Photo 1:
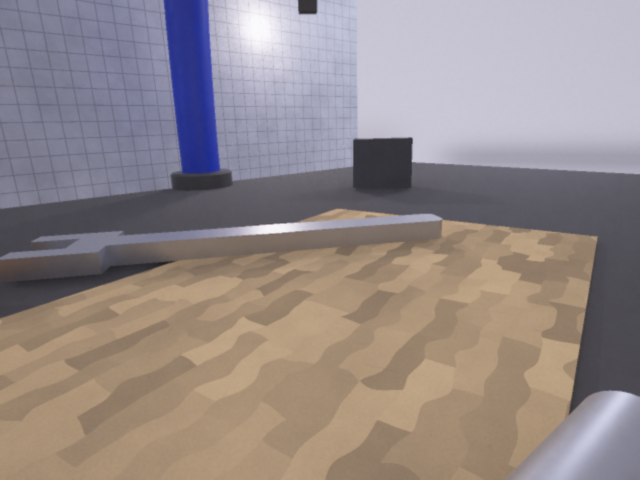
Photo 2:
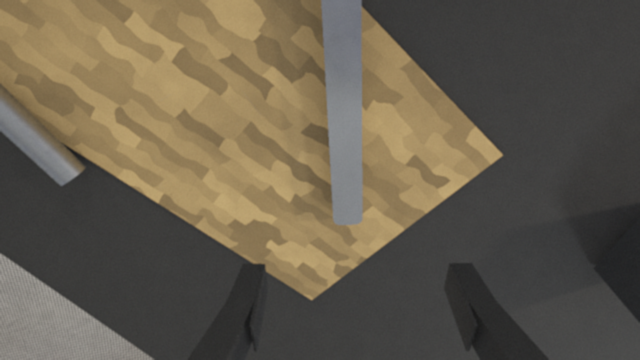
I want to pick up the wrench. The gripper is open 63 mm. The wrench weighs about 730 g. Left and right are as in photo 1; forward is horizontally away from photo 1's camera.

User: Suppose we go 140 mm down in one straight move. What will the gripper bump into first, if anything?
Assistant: Nothing
